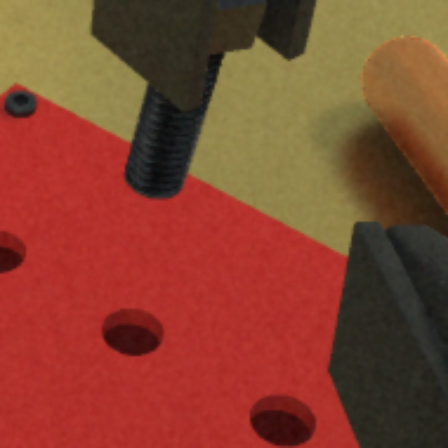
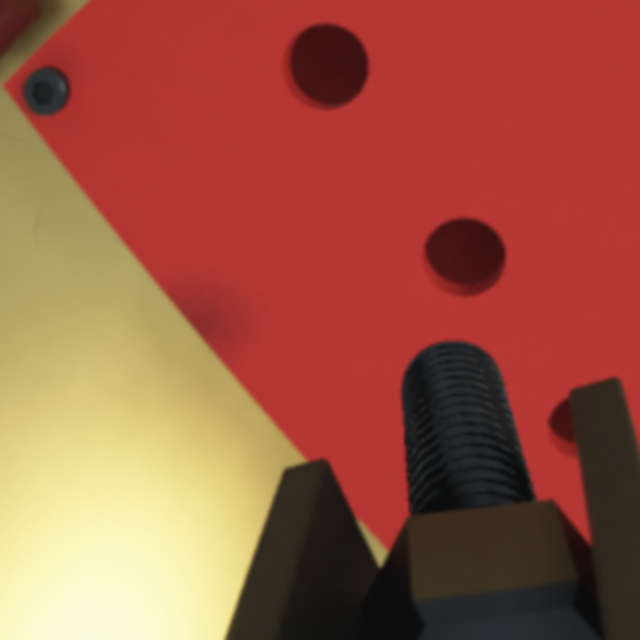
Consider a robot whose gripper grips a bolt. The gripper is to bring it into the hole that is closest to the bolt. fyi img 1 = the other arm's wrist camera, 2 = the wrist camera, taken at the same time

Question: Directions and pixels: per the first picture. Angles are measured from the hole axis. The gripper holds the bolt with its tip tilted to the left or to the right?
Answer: The tip is tilted to the left.
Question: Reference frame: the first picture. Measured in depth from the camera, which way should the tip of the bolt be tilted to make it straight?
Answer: Away from the camera
